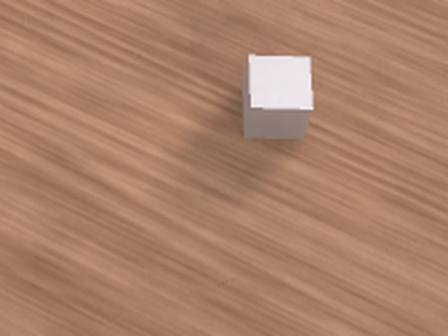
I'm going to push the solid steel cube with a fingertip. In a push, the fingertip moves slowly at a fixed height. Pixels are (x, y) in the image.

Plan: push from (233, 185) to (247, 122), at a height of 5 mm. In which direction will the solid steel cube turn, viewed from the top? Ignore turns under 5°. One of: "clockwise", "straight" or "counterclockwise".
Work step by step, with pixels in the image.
In the image, it goes mostly up.
The center of mass is at (276, 97). Projected to the push's height, it's at (274, 106).
The push's line passes left of the center of mass.
Pushing up, left of the center of mass, turns it clockwise.
Answer: clockwise
